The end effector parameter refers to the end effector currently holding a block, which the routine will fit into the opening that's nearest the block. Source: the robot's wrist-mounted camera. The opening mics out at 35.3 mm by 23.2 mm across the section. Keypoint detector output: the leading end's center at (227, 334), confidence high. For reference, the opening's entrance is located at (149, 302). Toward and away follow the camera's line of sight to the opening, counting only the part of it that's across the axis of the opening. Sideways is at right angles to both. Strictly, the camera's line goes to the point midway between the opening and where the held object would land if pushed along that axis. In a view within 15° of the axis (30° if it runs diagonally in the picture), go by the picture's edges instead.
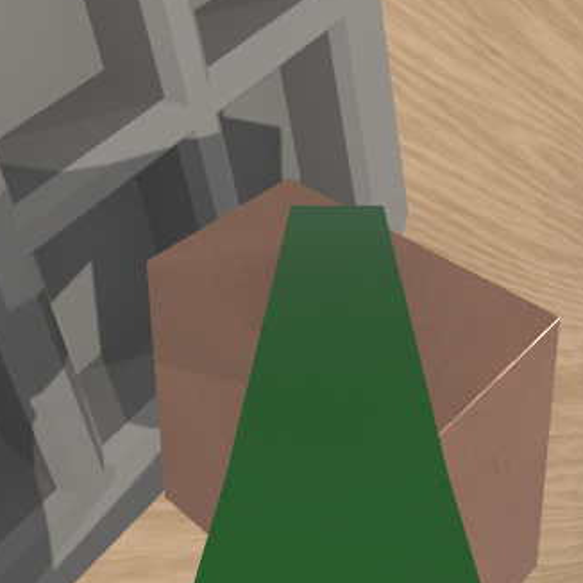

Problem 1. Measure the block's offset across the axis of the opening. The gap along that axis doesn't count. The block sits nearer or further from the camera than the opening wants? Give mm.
Nearer, 1.9 mm.

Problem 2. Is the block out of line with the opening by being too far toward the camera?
Yes

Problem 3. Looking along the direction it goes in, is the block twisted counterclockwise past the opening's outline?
No.

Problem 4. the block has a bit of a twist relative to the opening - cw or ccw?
cw

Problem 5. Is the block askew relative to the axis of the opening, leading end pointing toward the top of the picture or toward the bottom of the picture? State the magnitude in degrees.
1.0 degrees up

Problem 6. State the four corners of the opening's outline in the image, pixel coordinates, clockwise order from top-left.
(41, 260), (186, 149), (234, 335), (112, 452)

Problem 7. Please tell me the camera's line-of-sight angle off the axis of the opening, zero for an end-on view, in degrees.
50.9

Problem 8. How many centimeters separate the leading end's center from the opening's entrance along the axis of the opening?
1.47 cm

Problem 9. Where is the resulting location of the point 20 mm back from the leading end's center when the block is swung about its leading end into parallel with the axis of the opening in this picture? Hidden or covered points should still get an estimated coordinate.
(351, 415)

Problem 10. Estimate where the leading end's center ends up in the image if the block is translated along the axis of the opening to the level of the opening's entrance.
(149, 284)
